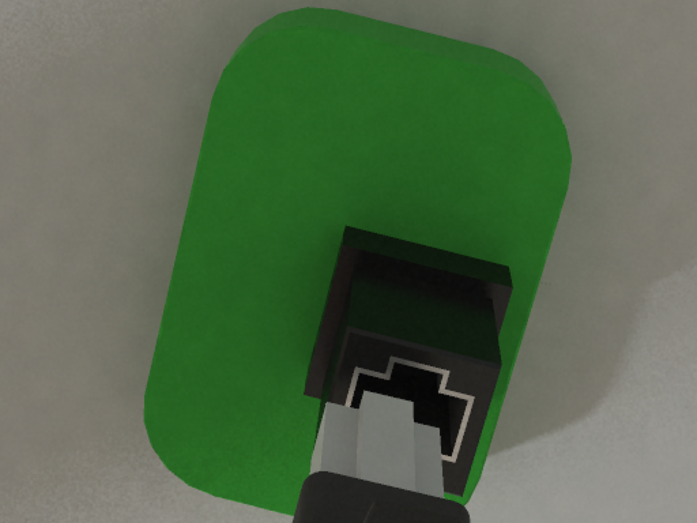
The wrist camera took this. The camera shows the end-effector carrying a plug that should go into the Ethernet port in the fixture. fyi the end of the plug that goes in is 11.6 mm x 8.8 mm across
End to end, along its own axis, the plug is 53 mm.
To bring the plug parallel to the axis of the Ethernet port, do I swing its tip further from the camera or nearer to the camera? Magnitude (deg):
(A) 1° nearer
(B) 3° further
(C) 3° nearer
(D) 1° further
B
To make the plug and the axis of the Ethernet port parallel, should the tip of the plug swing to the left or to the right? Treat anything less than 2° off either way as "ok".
ok
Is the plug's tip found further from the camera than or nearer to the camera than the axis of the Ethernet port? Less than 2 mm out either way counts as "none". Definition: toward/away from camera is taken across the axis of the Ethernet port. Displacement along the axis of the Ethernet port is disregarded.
none
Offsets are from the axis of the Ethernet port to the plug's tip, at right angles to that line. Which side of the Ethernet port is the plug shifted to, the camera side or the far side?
The camera side, 1.4 mm.
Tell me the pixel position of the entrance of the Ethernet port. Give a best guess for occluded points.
(405, 414)
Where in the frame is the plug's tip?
(375, 441)
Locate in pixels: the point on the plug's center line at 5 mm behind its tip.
(374, 473)
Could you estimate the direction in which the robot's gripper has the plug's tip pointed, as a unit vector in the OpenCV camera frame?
[0.04, -0.25, 0.97]
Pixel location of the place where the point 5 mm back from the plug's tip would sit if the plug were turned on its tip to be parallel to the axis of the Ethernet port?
(373, 471)
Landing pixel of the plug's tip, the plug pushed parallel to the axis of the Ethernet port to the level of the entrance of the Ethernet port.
(377, 401)
